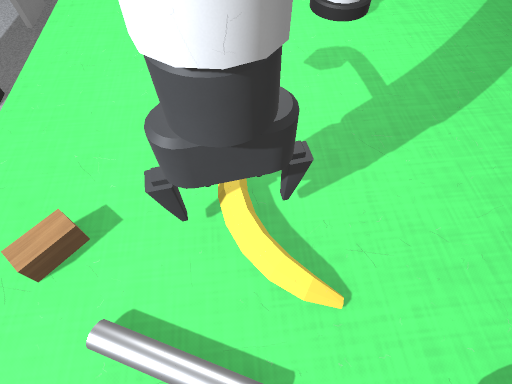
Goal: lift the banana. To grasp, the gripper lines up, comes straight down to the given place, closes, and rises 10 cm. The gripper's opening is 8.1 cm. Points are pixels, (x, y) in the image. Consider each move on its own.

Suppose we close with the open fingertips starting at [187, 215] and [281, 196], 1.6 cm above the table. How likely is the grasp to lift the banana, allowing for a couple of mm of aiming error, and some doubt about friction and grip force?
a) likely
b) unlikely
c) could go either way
c

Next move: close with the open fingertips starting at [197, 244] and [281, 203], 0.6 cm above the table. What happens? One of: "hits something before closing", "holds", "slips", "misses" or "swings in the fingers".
holds
